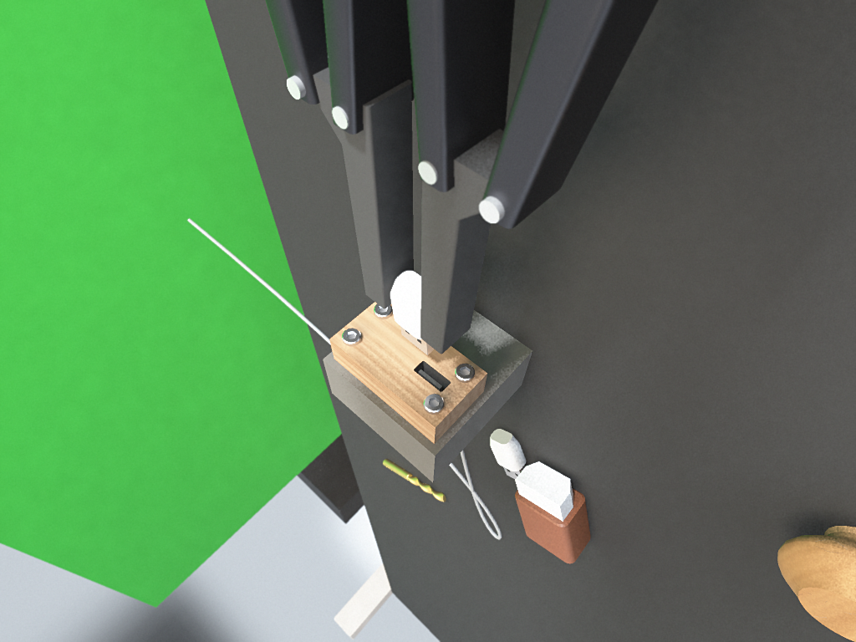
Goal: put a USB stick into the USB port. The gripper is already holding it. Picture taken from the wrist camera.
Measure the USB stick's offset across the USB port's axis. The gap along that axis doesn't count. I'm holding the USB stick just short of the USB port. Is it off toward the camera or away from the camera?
It's off away from the camera.
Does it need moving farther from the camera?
No.
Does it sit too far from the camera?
Yes.
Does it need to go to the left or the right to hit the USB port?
right
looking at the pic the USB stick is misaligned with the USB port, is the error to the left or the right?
to the left
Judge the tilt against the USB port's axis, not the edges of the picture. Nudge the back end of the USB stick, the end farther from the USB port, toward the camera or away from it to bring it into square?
Away from it
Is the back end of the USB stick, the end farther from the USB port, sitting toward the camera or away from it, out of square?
Toward the camera
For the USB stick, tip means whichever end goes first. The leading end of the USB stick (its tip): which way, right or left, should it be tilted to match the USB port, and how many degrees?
Left, 2.9°
